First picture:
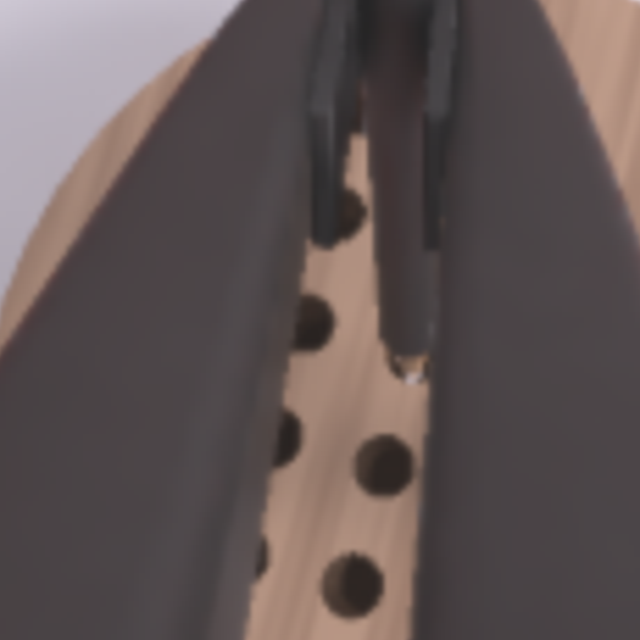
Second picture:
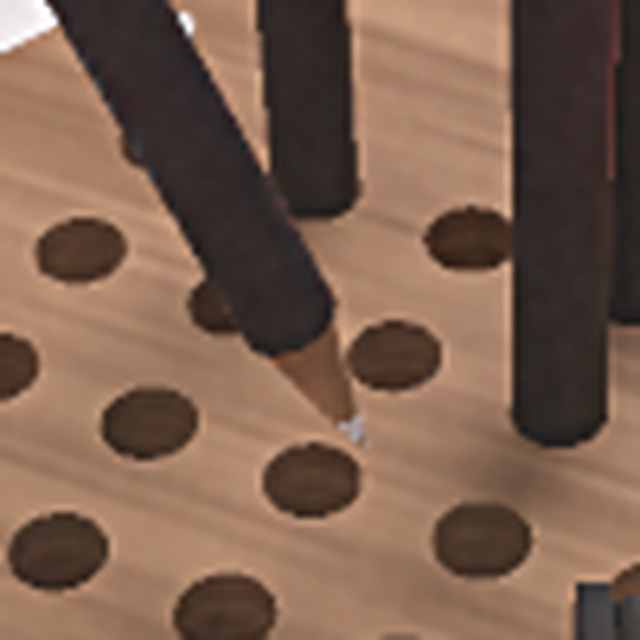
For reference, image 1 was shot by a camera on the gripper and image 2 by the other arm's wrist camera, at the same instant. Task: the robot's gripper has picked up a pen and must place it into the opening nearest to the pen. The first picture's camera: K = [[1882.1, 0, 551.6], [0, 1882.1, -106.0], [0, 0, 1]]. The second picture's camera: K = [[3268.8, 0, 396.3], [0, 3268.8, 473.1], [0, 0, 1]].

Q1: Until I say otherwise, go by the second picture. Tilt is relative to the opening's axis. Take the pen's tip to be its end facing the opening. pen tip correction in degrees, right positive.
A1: -20
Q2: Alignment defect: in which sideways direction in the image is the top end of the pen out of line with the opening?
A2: Left
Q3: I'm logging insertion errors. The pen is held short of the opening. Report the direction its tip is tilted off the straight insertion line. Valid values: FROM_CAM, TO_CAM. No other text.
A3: TO_CAM
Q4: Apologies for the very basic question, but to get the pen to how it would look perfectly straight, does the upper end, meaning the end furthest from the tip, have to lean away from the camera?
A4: No
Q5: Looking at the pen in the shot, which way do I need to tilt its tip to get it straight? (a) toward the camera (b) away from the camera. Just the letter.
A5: b
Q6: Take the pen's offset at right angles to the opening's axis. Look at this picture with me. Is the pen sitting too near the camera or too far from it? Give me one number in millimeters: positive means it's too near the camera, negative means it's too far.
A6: +1.3 mm
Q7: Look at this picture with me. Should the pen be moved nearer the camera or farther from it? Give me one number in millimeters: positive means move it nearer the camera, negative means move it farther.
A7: -1.3 mm
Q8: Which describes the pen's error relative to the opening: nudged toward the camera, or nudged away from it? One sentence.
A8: It's nudged toward the camera.
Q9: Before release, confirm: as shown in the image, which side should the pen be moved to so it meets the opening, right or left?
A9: Left
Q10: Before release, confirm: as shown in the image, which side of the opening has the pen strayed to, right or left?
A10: Right
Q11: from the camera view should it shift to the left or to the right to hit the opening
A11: to the left
